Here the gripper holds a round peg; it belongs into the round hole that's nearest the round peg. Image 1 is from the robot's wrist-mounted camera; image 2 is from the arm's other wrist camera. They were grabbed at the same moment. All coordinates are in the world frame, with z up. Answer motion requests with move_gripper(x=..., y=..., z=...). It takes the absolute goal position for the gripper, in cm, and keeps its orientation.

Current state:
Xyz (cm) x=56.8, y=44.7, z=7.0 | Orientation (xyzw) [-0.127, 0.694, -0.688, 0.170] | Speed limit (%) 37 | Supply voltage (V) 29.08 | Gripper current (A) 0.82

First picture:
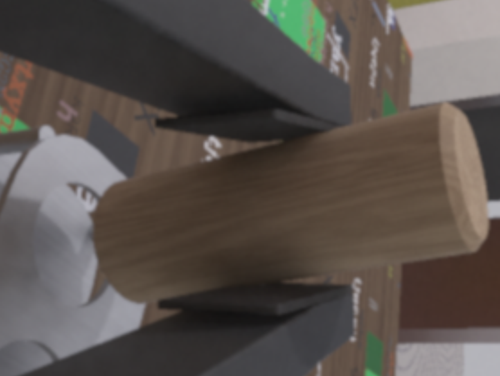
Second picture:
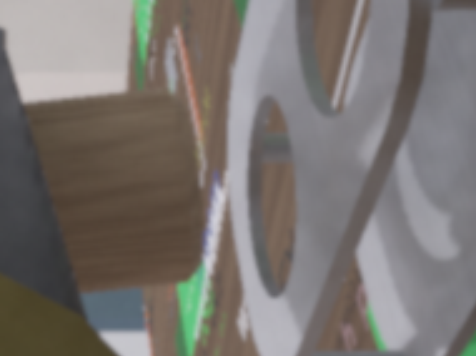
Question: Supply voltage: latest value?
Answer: 29.08 V
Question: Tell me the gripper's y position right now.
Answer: 44.7
